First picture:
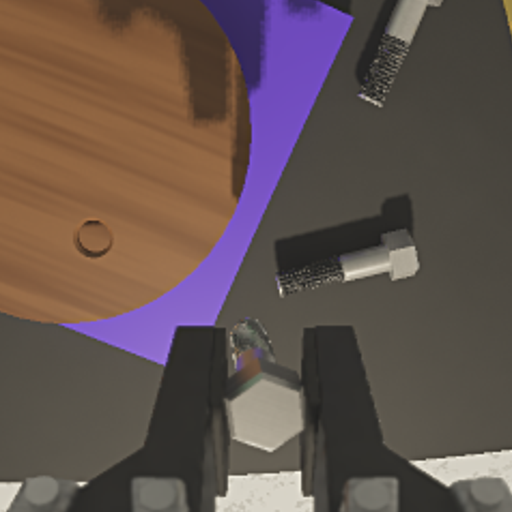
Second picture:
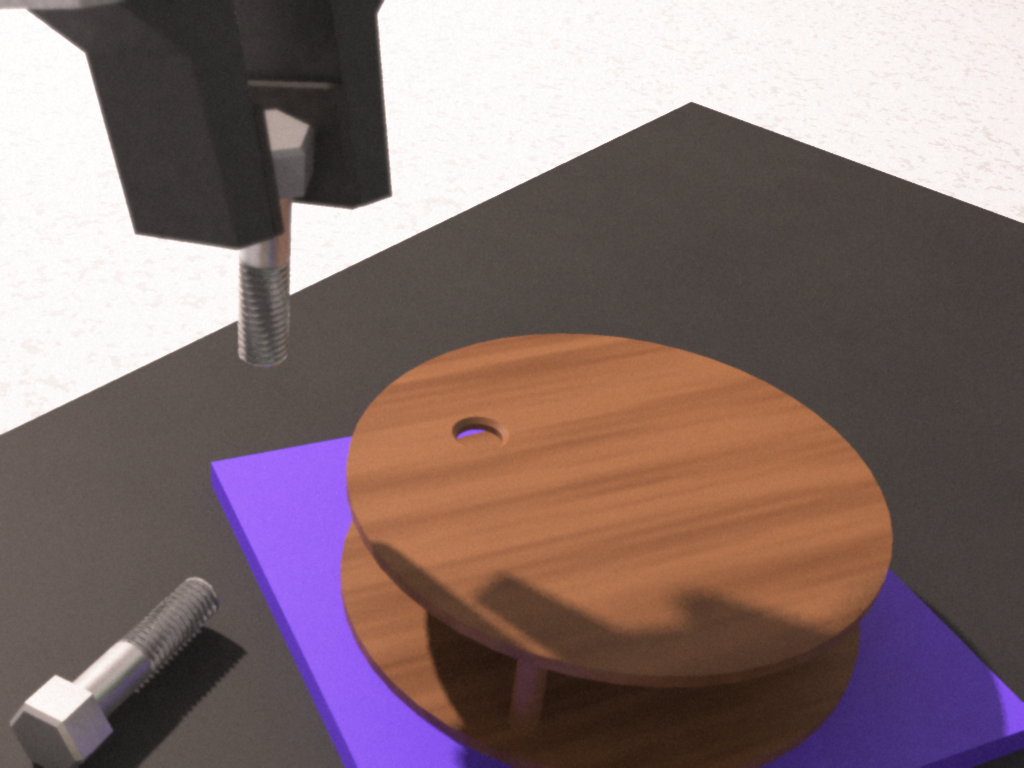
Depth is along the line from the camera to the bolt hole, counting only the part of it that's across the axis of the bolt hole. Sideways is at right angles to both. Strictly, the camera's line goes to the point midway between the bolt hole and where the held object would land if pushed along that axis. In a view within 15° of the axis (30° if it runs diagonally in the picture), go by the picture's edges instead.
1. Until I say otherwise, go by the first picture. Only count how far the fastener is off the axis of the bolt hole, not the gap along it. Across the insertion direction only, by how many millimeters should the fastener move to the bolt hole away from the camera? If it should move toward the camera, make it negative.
-0.9 mm
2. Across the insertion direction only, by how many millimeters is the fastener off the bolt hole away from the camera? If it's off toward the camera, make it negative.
+0.9 mm
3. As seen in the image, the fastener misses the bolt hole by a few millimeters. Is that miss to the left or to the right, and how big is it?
To the right, 41.2 mm
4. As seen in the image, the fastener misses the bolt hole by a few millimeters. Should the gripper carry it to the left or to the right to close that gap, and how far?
To the left, 41.2 mm
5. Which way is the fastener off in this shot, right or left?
It's off to the right.
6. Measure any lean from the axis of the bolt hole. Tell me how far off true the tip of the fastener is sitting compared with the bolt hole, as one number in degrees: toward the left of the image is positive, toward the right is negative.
2°
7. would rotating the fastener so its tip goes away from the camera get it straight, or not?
no
